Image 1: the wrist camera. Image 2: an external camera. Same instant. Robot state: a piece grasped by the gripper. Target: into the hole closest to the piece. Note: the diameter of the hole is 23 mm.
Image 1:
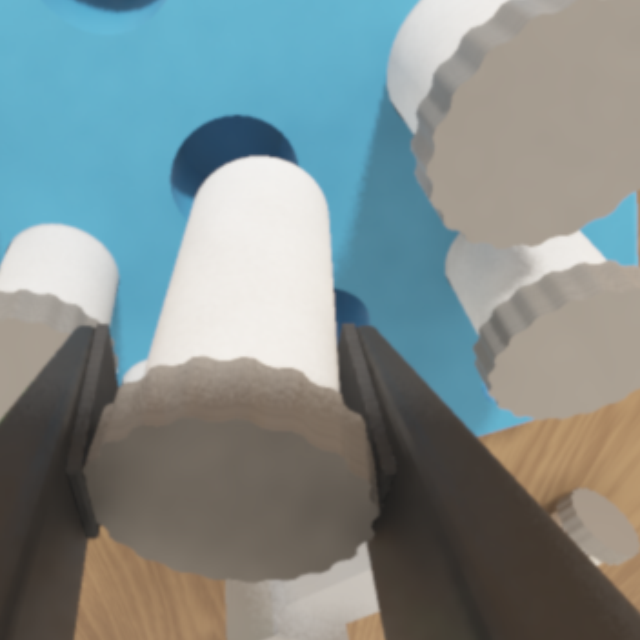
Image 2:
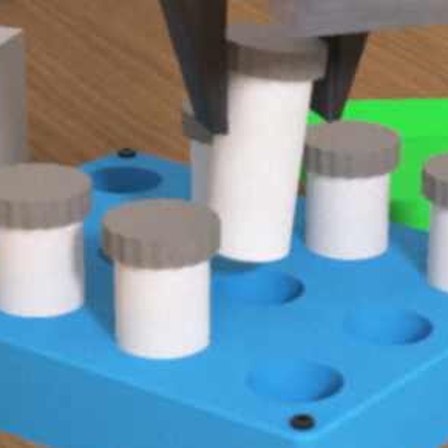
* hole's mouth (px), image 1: (234, 182)
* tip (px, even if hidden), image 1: (259, 221)
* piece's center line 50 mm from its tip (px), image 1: (231, 465)
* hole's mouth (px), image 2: (260, 288)
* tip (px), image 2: (244, 248)
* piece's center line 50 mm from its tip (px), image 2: (269, 60)
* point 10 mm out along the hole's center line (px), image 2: (260, 252)
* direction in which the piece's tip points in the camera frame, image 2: [-0.17, 0.91, 0.37]
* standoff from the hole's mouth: 11 mm
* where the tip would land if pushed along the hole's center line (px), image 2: (244, 287)
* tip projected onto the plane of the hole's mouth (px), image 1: (255, 190)

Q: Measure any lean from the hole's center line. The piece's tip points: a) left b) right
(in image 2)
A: a

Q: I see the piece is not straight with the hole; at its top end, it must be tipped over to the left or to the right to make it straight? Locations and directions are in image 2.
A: It must be tipped to the left.

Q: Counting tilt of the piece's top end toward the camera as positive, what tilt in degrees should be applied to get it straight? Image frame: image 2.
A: 3°

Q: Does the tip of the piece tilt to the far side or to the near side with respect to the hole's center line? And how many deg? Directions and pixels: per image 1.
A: far side, 1°
